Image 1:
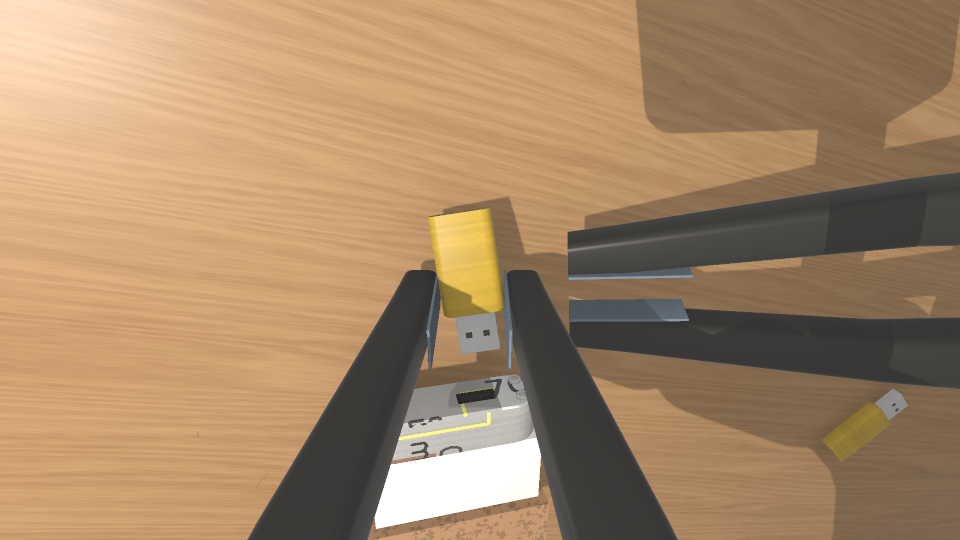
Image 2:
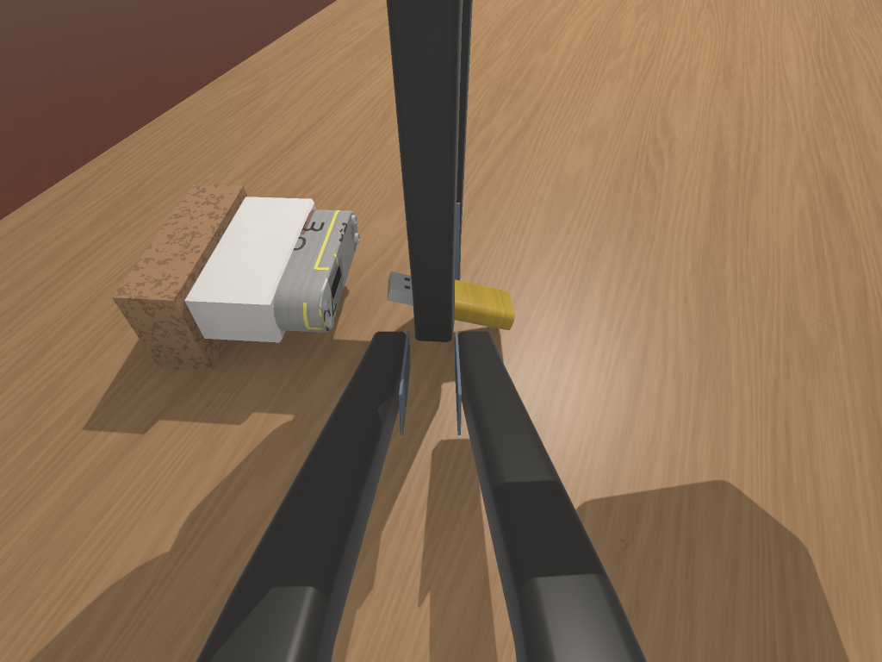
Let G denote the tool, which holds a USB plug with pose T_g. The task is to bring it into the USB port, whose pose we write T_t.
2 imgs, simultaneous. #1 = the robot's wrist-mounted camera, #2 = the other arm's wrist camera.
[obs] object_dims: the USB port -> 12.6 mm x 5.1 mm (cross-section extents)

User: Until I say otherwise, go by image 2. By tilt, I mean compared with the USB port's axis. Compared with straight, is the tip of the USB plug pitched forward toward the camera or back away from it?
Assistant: The tip is pitched forward toward the camera.
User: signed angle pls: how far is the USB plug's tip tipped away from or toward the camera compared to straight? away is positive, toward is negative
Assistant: -16°
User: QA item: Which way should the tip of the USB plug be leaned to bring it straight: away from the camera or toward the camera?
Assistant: The tip should be leaned 16° away from the camera.
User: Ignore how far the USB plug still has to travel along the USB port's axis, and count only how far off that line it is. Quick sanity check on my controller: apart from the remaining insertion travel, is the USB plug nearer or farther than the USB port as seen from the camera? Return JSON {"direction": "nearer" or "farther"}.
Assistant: {"direction": "nearer"}
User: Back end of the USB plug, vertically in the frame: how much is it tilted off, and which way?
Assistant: 9°, down
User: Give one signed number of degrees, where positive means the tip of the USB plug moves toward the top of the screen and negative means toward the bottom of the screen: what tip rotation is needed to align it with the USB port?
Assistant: -9
